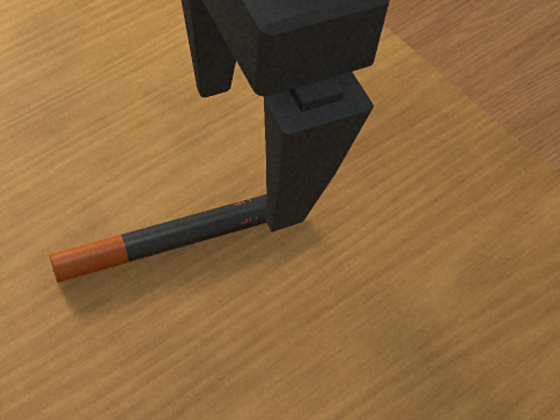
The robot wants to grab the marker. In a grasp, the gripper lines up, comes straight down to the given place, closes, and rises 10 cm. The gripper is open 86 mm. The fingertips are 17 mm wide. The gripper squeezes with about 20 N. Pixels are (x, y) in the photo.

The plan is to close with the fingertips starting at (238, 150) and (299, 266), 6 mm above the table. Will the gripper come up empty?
No.
